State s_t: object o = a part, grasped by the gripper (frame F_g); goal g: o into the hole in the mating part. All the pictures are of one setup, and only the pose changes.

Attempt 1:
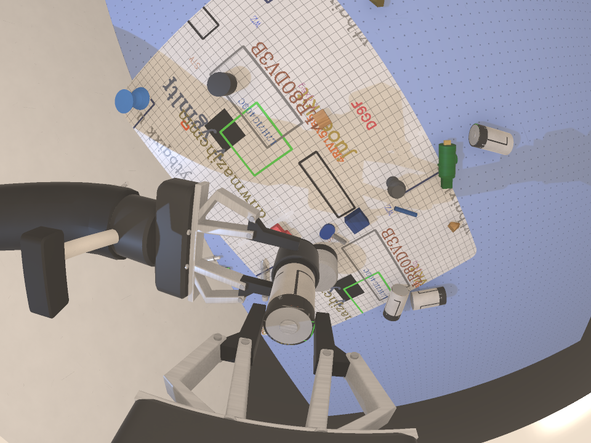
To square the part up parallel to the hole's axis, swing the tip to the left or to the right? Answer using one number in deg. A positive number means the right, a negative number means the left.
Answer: 0

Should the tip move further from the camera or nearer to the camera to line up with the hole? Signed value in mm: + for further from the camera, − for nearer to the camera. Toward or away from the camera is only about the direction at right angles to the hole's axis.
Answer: 0.1

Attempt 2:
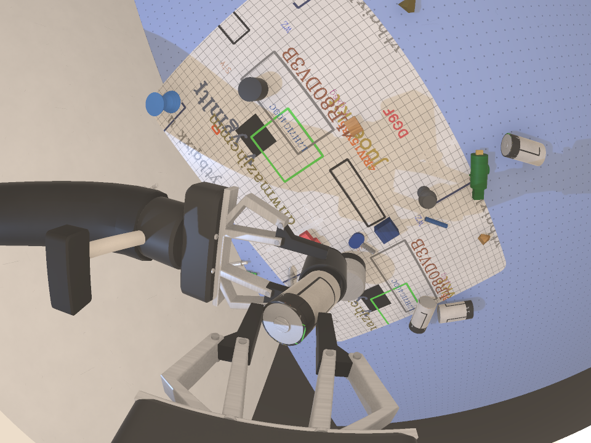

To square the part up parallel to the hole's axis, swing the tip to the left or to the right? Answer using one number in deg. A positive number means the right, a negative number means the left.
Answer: -19

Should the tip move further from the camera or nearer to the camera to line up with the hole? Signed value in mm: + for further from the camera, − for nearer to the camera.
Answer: 0.1
